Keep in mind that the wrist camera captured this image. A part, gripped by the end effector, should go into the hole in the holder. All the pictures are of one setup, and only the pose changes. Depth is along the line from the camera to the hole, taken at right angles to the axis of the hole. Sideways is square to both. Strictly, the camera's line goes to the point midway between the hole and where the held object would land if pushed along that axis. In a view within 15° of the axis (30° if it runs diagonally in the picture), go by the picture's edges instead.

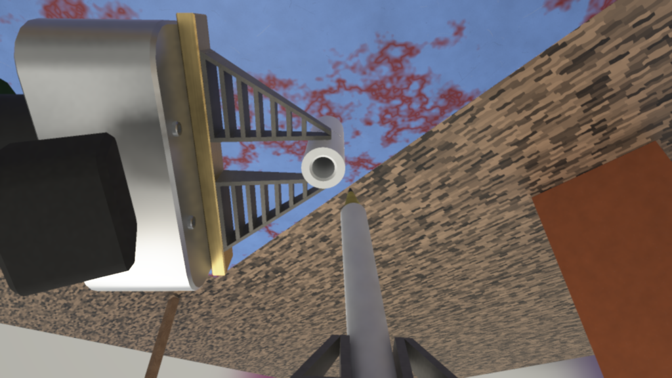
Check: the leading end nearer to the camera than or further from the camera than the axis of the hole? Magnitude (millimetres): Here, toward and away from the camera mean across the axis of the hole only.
5 mm further
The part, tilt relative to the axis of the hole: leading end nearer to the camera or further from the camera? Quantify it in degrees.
1° nearer
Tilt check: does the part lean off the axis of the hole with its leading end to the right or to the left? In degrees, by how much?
1° left
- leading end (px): [350, 188]
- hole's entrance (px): [323, 168]
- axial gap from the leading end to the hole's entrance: 6 mm

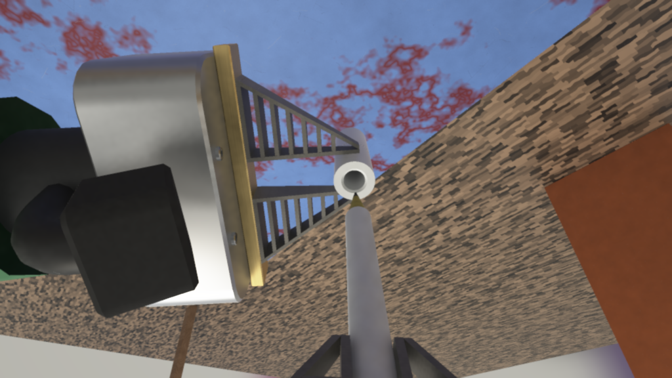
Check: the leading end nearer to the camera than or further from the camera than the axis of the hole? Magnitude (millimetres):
0 mm
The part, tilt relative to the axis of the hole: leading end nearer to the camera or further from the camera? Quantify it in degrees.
0°
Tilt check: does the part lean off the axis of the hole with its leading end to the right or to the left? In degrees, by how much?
0°
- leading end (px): [355, 193]
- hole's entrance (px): [354, 181]
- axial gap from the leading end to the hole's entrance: 11 mm

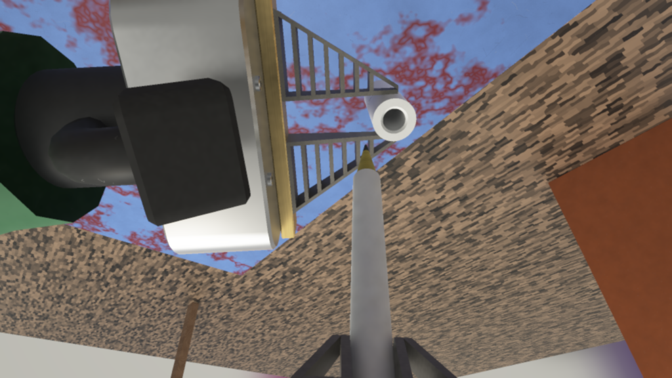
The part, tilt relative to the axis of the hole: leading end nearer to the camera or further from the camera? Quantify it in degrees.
13° nearer
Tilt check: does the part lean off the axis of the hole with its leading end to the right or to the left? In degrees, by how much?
8° right
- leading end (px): [365, 145]
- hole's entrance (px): [394, 120]
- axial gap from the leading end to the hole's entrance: 18 mm

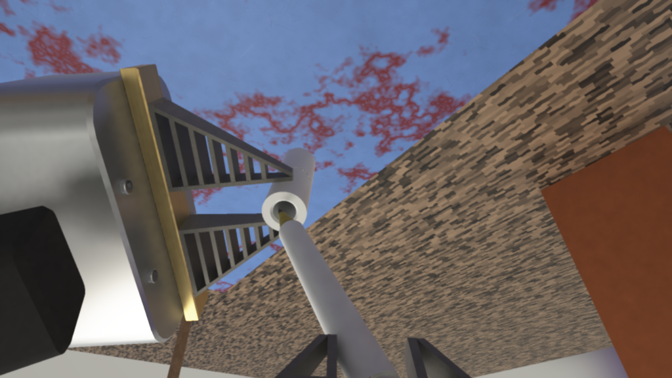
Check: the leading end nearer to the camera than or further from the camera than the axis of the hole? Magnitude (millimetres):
1 mm nearer
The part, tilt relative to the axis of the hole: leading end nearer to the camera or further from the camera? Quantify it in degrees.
10° further
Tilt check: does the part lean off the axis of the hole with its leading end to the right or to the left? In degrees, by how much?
18° left
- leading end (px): [279, 209]
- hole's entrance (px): [284, 212]
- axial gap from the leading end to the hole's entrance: 1 mm

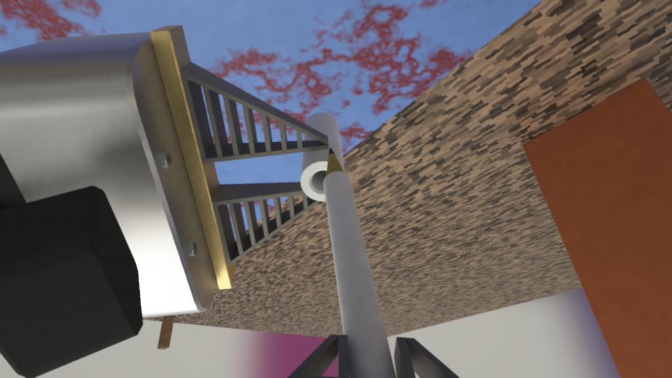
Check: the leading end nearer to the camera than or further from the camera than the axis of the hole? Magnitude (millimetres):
13 mm nearer
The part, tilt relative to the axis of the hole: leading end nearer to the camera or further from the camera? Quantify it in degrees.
8° nearer
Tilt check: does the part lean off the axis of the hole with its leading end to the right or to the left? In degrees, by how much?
3° left
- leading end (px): [330, 149]
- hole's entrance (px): [323, 182]
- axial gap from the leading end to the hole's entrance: 0 mm

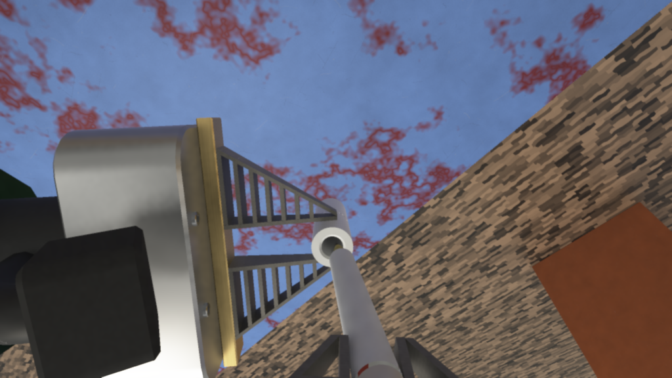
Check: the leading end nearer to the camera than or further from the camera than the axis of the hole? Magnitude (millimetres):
3 mm nearer
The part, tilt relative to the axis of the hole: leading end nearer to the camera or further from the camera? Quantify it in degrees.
3° further
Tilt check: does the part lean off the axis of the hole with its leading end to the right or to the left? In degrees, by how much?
3° left
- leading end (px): [336, 244]
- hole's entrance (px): [332, 247]
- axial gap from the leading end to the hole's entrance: 4 mm

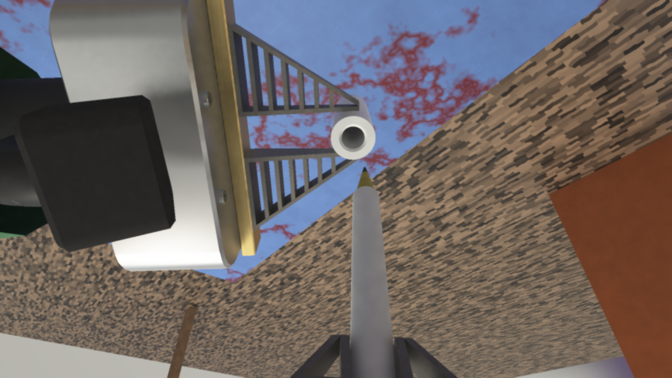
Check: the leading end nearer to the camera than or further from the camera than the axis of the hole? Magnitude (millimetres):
9 mm further
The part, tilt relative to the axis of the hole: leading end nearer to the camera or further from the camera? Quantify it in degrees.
9° nearer
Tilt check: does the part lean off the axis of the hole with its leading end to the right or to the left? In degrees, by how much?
3° right
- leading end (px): [364, 167]
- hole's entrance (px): [353, 138]
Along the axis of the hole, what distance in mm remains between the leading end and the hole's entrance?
Unclear when looking along the axis: roughly 6 to 20 mm. A side view would settle it.

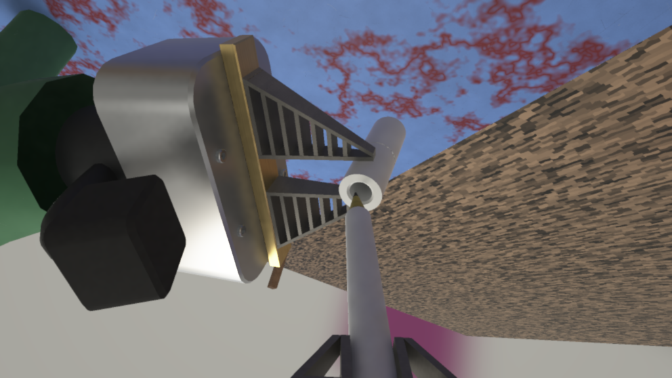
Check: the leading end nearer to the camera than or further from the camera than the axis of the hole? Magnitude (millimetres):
0 mm
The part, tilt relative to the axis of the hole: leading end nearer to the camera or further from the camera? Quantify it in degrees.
16° further
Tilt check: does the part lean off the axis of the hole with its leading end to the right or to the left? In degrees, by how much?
13° left
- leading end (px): [355, 193]
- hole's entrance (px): [360, 193]
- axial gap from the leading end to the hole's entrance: 2 mm
